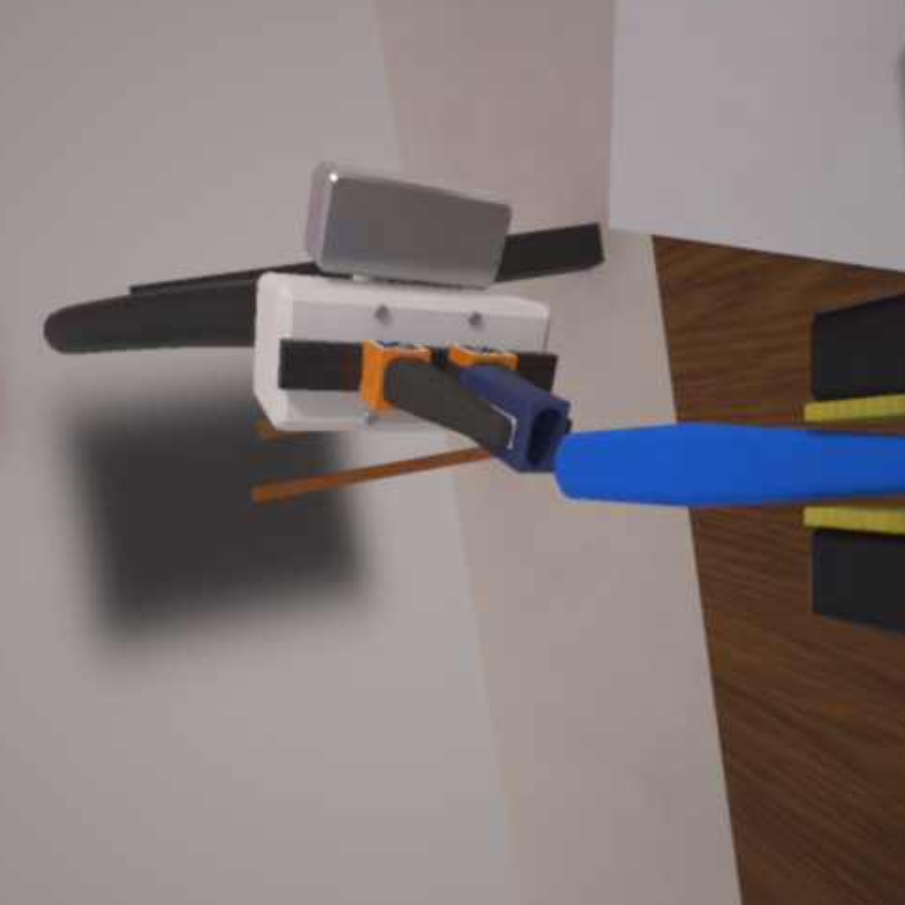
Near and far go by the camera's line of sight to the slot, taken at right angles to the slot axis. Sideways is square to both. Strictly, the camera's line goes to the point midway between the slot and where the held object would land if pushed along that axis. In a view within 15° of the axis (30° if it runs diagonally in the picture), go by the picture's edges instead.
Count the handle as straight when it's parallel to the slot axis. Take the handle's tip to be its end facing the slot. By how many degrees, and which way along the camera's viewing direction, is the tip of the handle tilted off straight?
9° away from the camera
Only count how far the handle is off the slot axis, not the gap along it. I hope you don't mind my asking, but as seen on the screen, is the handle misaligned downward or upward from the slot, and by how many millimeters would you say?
Downward, 3 mm
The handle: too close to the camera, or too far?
Too close
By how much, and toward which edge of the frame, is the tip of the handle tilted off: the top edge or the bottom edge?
18° toward the bottom edge
